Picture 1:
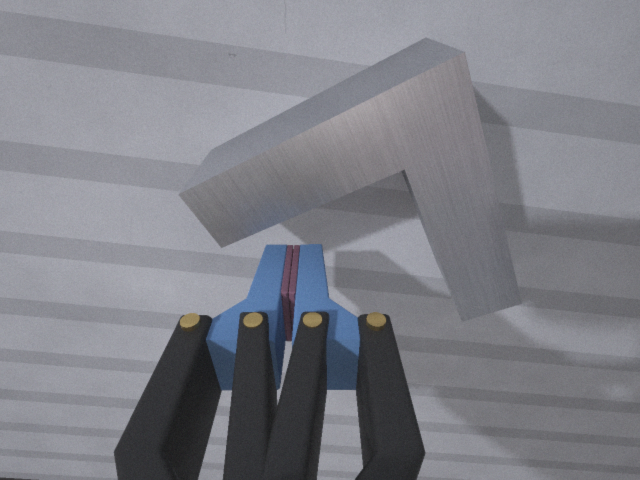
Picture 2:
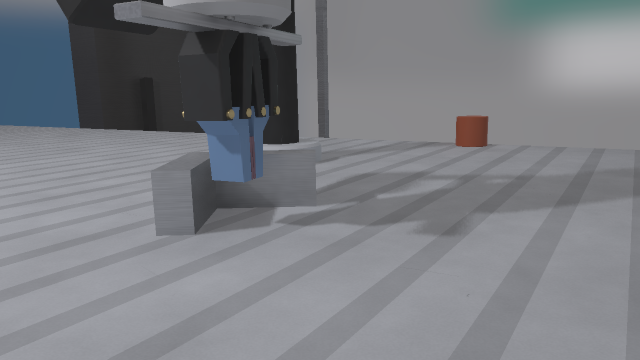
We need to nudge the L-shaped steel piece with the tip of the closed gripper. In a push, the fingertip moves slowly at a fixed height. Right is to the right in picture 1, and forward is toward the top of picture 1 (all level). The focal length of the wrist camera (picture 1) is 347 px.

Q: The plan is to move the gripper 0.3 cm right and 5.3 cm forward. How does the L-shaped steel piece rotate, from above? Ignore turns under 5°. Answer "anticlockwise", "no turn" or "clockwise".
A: clockwise

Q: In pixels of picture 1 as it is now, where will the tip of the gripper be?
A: [298, 109]

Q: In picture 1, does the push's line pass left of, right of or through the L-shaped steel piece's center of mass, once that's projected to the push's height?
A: Left of it

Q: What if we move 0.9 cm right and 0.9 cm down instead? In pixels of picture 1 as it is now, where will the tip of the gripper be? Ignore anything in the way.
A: [320, 252]

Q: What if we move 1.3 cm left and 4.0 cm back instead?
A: [268, 344]

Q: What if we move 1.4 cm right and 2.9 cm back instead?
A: [334, 326]

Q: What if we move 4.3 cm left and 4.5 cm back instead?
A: [197, 351]

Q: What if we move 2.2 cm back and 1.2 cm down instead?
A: [299, 291]

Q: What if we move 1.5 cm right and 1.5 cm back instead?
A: [339, 301]
